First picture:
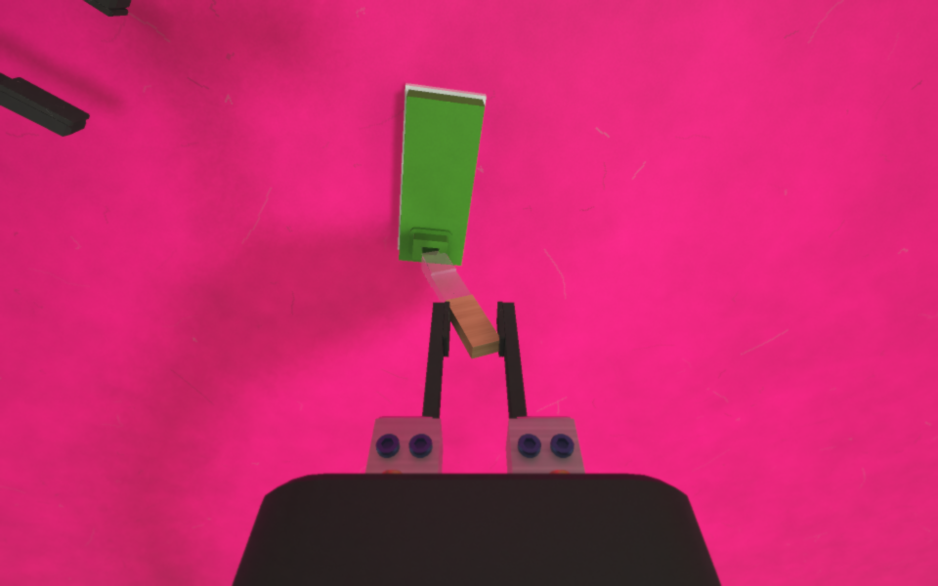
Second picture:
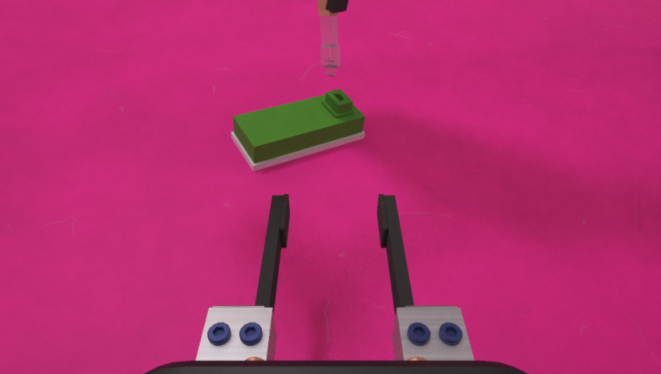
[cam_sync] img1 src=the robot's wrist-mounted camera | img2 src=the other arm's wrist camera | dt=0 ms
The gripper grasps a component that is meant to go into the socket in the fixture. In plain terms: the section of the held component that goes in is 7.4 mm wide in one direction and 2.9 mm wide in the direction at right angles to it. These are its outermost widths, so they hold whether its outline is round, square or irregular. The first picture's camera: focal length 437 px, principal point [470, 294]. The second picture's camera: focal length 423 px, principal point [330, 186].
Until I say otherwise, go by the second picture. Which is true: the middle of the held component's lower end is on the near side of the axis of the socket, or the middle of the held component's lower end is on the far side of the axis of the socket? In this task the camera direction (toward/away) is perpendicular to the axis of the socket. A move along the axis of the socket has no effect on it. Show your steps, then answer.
The second picture: tip at [331, 75], socket at [339, 96]
The first picture: tip at [429, 254], socket at [429, 251]
Let g be the gap along the axis, d the offset away from the second picture's camera, and s the offset to the right in the second picture
s ≈ -6.4 mm
In the second picture it looks 11.3 mm out along the axis: 0.84 g + 0.54 d + 0.01 s = 11.3
In the first picture it looks 0.0 mm across the axis (right is positive): 0.79 d - 0.62 s = 0.0
Solving: g = 16.8 mm, d = -5.0 mm
Answer: Near side
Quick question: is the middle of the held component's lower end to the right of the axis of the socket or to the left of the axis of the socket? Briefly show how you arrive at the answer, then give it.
Tip at [331, 75], socket at [339, 96]
Gap along the axis ≈ 16.7 mm
Pushed straight in, it lands at [328, 99]
Its miss has a component of 10.5 px left
Scale that way ≈ 1.63 px/mm
Offset = 10.5 / 1.63 = 6.4 mm
Answer: Left
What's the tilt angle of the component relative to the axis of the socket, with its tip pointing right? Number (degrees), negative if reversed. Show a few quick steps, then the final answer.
Tip at [331, 75]
30 mm back along its center line: [328, 20]
If it were straight, that would be at [337, 25]
The difference has a component of 10.1 px left
At about 1.85 px/mm, that's 10.1 / 1.85 = 5.5 mm
Its back end leans asin(5.5 / 30) = 11° that way, so its tip points right
Answer: +11
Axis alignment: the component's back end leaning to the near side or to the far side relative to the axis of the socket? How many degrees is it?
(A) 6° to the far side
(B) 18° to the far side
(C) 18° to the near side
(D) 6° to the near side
B
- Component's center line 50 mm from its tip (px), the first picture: [477, 334]
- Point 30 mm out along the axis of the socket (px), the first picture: [428, 289]
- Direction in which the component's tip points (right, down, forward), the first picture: [-0.39, -0.60, 0.70]
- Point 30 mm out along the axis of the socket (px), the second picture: [345, 52]
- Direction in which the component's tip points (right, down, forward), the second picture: [0.05, 0.89, 0.45]
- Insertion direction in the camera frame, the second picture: [-0.11, 0.70, 0.70]
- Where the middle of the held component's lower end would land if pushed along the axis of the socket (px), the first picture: [430, 235]
